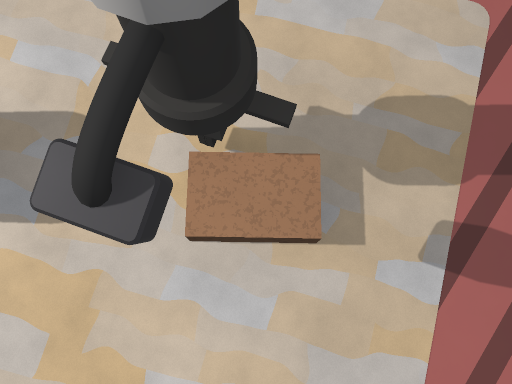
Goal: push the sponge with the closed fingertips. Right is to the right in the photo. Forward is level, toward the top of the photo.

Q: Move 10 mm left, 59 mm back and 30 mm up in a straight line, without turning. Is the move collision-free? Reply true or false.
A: false
